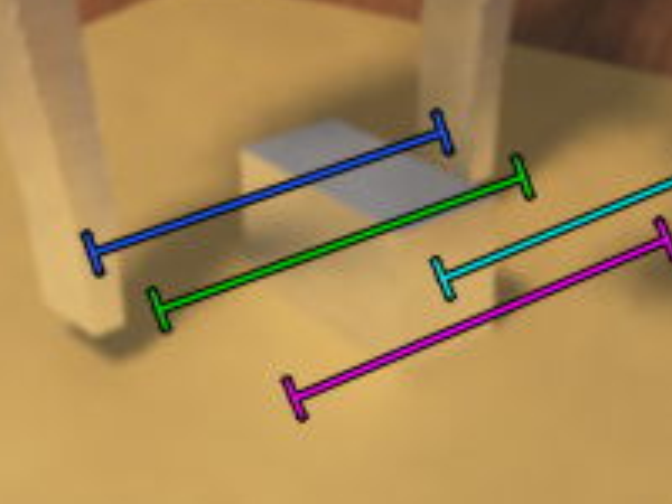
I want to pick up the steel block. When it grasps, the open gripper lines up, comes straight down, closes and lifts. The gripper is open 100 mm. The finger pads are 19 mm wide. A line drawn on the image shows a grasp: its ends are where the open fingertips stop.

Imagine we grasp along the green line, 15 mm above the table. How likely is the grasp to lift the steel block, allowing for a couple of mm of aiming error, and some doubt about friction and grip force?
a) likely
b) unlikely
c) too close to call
a
